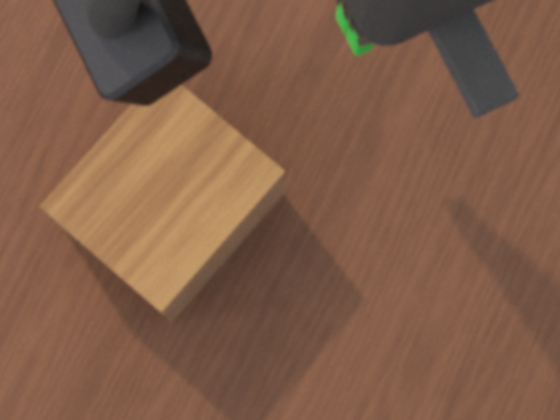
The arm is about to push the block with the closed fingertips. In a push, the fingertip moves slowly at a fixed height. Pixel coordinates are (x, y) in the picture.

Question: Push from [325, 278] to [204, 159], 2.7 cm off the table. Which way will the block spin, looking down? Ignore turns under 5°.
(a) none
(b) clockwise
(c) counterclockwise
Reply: c
